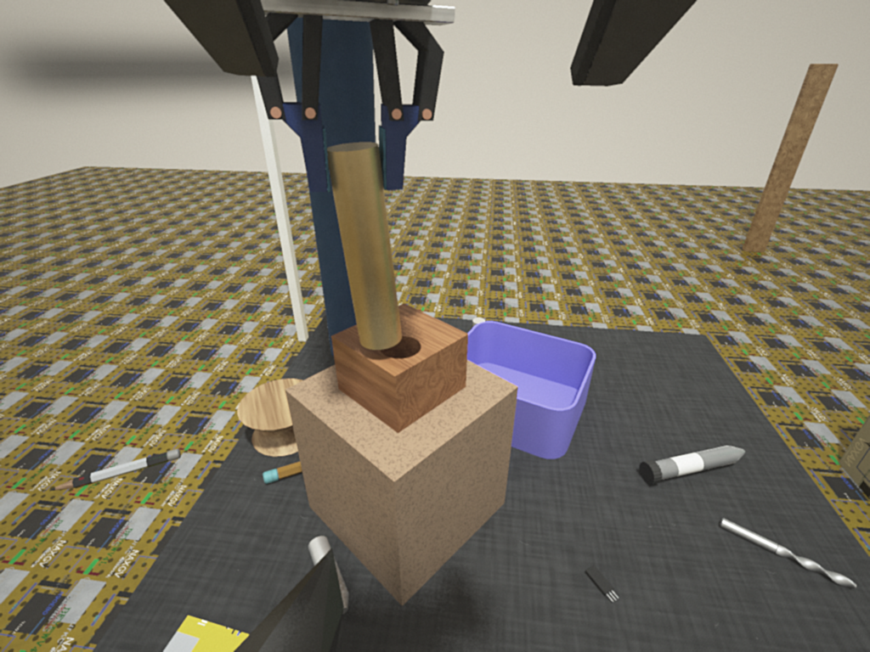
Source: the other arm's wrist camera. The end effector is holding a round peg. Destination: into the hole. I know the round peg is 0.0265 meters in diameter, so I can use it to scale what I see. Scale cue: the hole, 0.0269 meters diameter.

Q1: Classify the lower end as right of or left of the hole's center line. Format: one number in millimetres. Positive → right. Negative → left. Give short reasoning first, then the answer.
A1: Lower end at (381, 338), hole at (400, 347)
Gap along the axis ≈ 9.7 mm
Pushed straight in, it lands at (381, 351)
Its miss has a component of 18.8 px left
Scale that way ≈ 1.56 px/mm
Offset = 18.8 / 1.56 = 12.1 mm
Final answer: -12.1
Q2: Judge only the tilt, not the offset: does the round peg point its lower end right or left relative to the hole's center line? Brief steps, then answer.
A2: Lower end at (381, 338)
50 mm back along its center line: (369, 264)
If it were straight, that would be at (375, 264)
The difference has a component of 6.1 px left
At about 1.76 px/mm, that's 6.1 / 1.76 = 3.5 mm
Its back end leans asin(3.5 / 50) = 4° that way, so its lower end points right
Final answer: right
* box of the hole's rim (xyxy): [379, 336, 421, 358]
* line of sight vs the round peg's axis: 59 deg
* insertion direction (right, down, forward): [0.00, 0.86, 0.51]
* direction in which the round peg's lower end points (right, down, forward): [0.07, 0.86, 0.51]
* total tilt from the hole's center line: 4 deg
